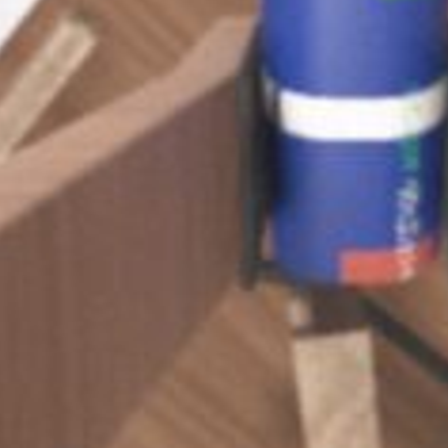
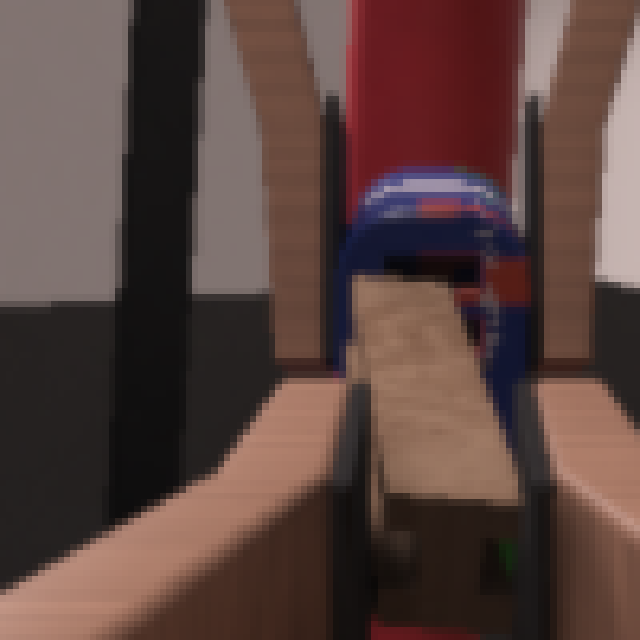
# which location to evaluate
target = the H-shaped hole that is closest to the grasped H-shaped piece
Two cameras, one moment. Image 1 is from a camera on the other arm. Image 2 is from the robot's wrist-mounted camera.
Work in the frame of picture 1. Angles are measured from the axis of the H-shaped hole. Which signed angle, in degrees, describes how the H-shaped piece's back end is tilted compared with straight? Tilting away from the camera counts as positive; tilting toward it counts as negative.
+3°
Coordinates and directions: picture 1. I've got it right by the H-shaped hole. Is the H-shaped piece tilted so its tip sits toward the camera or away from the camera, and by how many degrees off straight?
Tip toward the camera, 3°
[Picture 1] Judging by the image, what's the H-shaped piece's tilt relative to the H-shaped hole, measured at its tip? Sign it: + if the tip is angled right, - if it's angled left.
-4°
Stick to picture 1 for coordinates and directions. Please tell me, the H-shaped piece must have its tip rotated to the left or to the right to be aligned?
To the right.
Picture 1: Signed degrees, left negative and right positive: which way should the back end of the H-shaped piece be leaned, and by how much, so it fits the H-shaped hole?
-4°
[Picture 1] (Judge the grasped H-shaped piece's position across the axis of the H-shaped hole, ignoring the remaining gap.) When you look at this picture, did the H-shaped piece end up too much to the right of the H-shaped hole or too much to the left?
left
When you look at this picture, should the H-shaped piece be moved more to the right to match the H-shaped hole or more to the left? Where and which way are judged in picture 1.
right
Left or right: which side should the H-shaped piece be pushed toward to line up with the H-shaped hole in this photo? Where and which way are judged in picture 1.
right
